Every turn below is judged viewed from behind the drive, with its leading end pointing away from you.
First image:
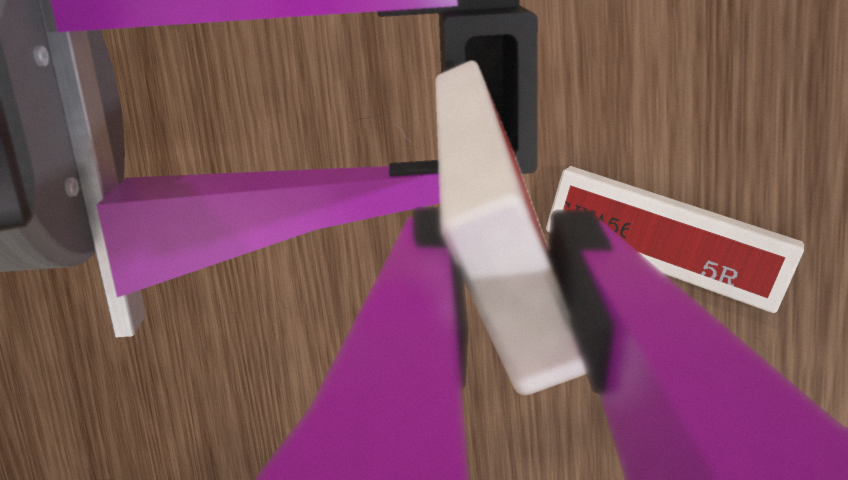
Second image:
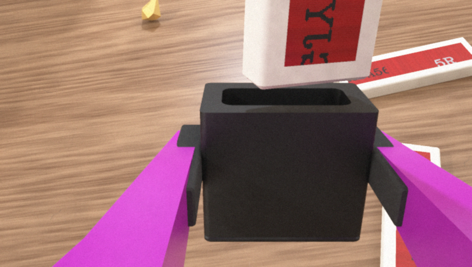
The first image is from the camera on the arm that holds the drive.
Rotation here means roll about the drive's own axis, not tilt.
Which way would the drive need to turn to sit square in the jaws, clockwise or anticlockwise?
clockwise
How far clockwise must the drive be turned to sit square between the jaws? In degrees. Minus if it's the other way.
25
